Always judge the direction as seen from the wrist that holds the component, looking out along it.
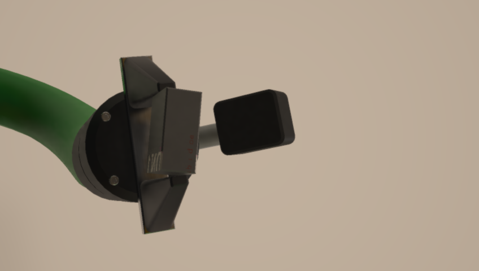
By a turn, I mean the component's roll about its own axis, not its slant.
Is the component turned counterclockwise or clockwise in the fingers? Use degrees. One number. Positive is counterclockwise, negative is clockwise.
+13
